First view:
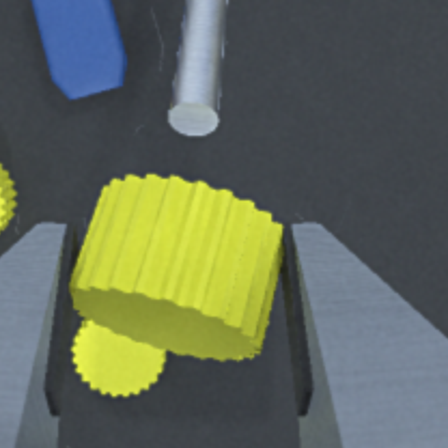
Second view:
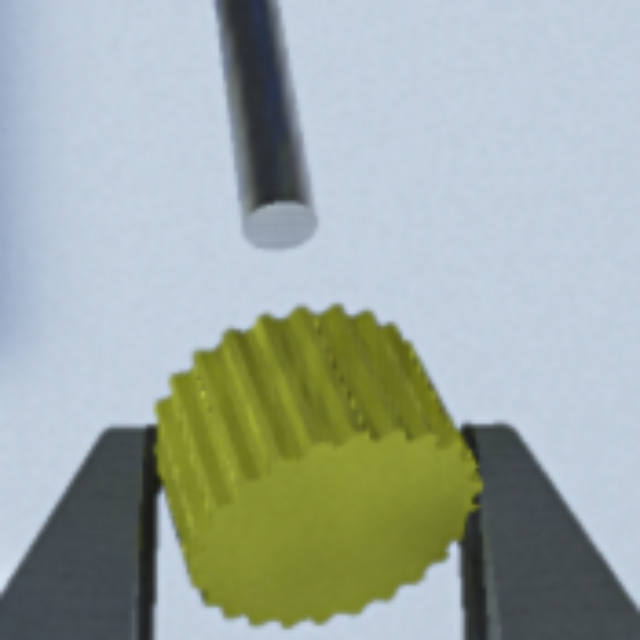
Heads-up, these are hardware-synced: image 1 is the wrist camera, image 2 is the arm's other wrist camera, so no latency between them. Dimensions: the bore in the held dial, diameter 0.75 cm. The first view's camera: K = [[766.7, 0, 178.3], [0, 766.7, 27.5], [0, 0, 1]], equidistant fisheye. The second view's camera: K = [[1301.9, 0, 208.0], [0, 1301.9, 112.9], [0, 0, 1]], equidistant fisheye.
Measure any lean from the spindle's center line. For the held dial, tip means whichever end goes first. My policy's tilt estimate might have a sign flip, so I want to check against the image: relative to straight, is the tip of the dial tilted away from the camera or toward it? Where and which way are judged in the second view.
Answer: The tip is tilted away from the camera.

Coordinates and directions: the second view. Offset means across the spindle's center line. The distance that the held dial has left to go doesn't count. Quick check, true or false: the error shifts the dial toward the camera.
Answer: False

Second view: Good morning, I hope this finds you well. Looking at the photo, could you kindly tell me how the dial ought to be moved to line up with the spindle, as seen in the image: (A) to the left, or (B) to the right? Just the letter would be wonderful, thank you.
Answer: B

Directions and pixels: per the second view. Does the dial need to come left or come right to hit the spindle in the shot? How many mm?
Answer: Right, 2 mm

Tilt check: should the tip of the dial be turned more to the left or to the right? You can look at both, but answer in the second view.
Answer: right

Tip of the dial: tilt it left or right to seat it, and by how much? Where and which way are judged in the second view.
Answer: Right by 11°
